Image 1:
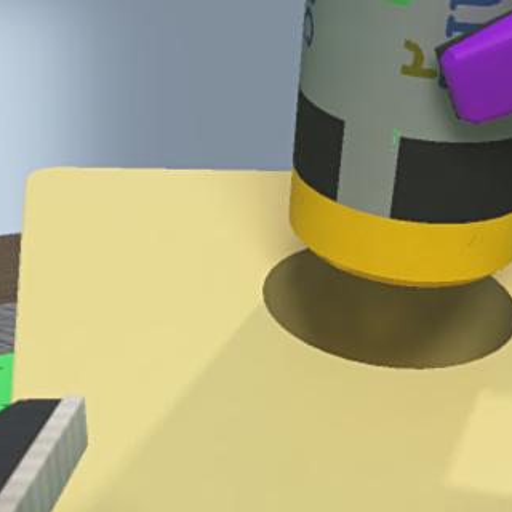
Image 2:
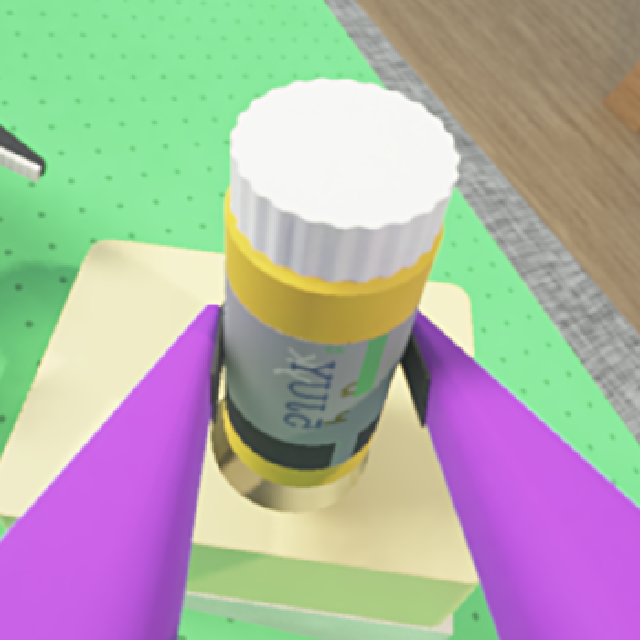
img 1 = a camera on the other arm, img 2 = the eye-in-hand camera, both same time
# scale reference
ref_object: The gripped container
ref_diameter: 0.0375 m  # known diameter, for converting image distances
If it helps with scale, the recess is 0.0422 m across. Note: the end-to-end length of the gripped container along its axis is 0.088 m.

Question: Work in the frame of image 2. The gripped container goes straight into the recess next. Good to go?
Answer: Yes. It's lined up and straight, so push it straight in.
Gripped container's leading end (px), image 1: (404, 236)
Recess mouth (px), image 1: (391, 299)
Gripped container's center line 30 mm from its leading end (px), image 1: (430, 52)
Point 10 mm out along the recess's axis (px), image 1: (398, 244)
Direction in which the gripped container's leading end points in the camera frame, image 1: [-0.10, 0.83, 0.55]
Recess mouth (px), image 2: (290, 433)
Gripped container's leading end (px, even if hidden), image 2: (299, 418)
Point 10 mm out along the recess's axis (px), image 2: (293, 414)
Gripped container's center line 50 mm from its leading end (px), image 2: (319, 295)
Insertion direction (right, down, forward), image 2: [-0.06, 0.67, 0.74]
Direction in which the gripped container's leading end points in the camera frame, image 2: [-0.06, 0.67, 0.74]
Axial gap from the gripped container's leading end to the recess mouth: 10.7 mm
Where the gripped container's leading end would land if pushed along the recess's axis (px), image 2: (295, 438)
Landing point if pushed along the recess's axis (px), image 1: (396, 294)
